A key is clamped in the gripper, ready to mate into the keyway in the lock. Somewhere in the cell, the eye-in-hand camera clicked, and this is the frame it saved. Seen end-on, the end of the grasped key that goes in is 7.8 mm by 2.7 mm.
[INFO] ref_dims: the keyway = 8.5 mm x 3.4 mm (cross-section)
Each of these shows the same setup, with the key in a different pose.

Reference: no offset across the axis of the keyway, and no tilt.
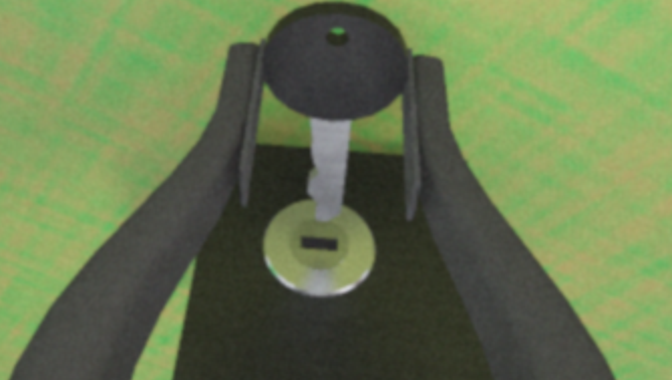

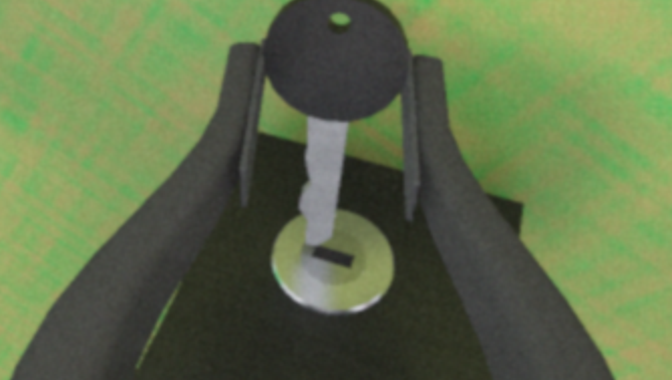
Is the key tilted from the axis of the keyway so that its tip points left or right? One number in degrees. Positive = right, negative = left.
-1

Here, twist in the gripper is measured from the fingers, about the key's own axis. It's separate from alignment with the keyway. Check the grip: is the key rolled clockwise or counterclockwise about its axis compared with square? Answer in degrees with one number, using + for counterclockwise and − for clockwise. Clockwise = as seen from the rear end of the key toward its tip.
-5
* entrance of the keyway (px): [333, 256]
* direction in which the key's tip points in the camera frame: [-0.07, 0.87, 0.50]

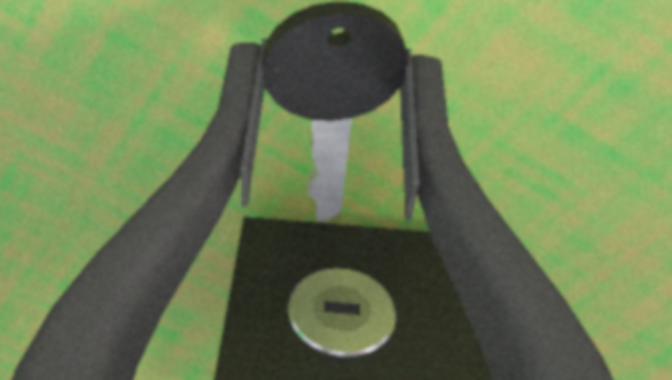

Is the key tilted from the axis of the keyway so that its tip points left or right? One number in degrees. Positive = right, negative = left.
-1

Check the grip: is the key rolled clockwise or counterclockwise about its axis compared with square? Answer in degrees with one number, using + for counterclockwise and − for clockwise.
+9
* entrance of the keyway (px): [342, 308]
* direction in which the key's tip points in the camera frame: [-0.01, 0.76, 0.65]

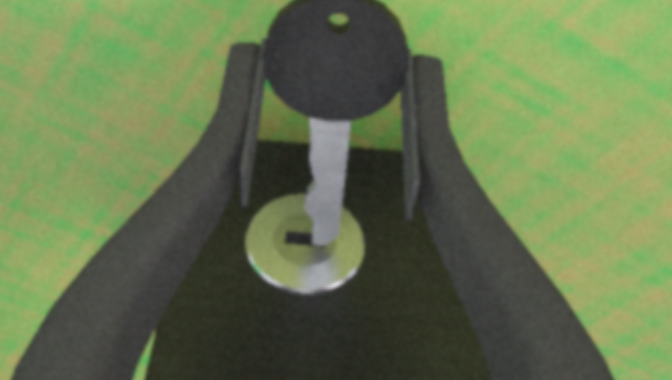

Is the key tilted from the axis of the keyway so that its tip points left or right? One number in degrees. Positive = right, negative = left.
0

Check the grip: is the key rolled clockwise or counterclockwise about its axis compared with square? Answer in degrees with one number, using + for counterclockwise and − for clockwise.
0
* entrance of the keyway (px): [305, 239]
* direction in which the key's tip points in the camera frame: [-0.04, 0.87, 0.50]

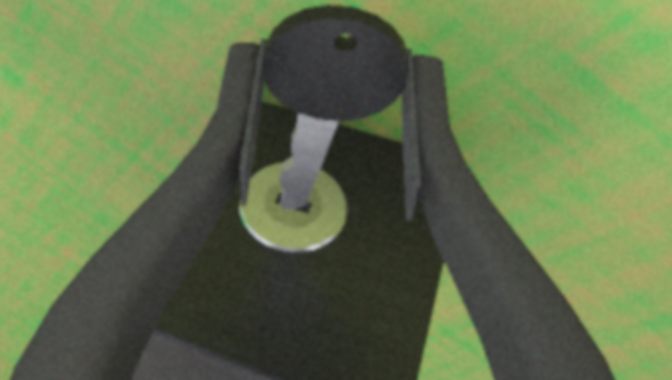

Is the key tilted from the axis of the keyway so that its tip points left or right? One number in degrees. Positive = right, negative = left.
-8

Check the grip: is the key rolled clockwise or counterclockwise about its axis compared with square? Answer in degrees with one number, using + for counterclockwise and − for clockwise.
0
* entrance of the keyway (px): [293, 203]
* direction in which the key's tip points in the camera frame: [-0.18, 0.70, 0.69]

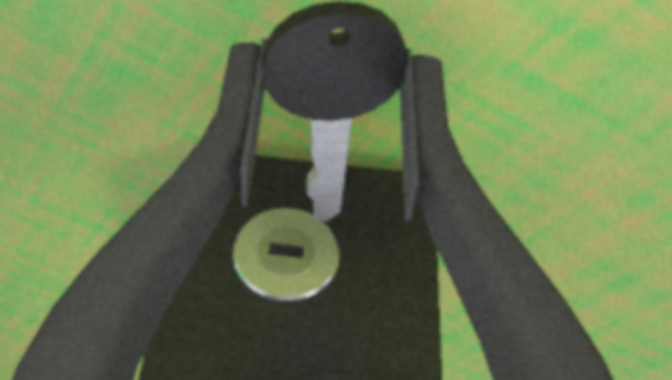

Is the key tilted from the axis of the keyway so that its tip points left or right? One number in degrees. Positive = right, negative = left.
0

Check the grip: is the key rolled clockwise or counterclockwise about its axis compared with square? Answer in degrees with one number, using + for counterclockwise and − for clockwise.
+9
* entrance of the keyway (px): [286, 250]
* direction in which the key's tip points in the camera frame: [-0.02, 0.76, 0.65]

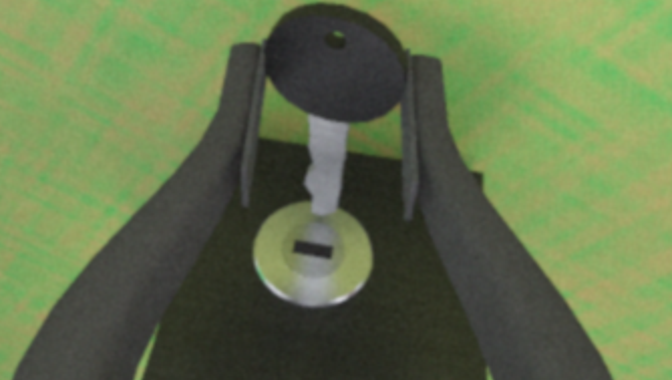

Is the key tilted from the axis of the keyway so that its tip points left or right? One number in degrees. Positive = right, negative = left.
-1

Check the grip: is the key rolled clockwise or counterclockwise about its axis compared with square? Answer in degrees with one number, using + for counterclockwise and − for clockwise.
-12
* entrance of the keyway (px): [313, 249]
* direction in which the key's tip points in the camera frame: [-0.02, 0.73, 0.68]

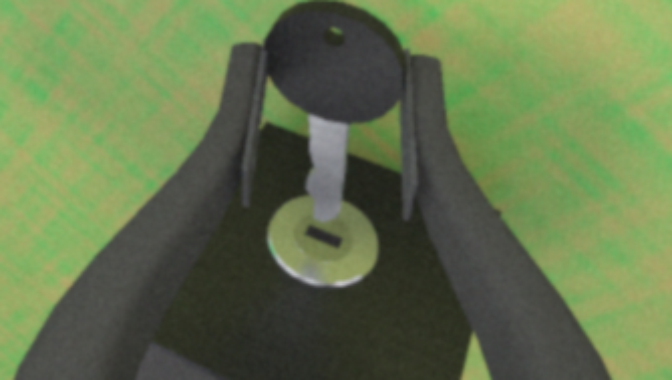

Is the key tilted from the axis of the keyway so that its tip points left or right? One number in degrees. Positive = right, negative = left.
+5

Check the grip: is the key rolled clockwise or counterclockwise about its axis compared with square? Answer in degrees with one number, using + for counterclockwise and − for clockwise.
-15
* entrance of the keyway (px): [323, 236]
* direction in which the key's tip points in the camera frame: [-0.01, 0.76, 0.65]
